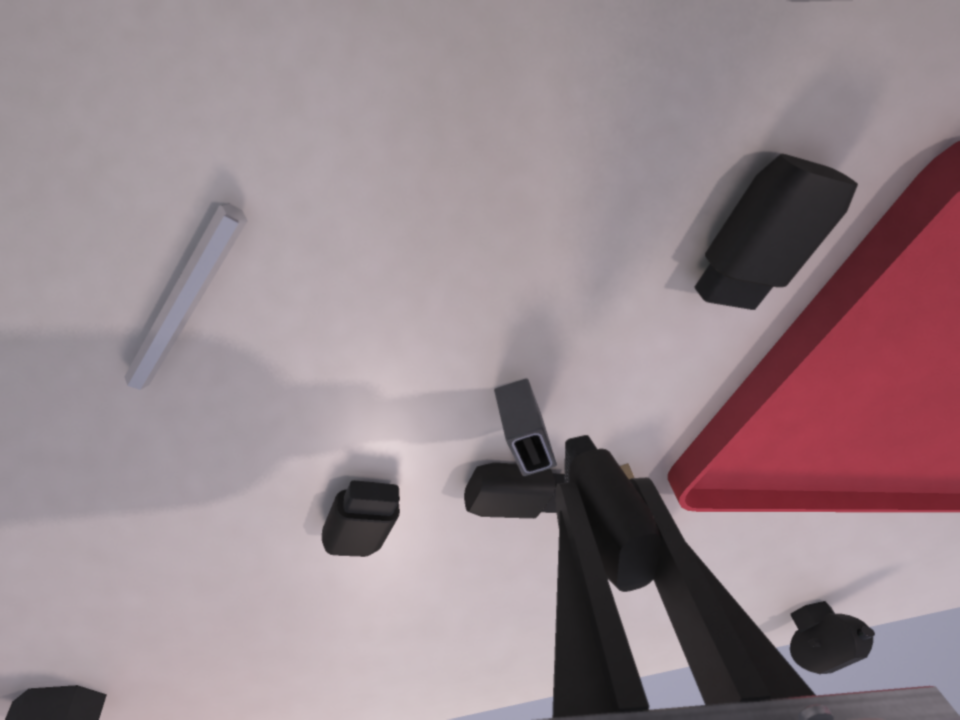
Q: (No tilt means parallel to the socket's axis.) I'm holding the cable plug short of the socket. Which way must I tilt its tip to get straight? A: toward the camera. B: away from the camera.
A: A
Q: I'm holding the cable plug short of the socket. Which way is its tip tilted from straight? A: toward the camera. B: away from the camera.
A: B
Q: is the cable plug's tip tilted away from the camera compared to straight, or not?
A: yes
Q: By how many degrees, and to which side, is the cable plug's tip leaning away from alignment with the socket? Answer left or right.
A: 8 degrees, left
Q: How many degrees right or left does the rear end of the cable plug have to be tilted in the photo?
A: 8° left.
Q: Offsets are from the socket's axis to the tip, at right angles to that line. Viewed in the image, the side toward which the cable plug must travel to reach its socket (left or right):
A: Left
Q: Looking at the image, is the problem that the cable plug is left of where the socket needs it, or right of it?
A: It's right of it.
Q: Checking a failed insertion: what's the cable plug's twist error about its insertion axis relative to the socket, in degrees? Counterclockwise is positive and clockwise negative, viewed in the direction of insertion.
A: -16°
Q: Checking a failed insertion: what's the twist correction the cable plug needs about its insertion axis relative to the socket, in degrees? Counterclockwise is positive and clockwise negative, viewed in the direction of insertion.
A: 16°
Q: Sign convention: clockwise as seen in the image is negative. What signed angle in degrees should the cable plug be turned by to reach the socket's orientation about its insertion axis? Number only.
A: 16
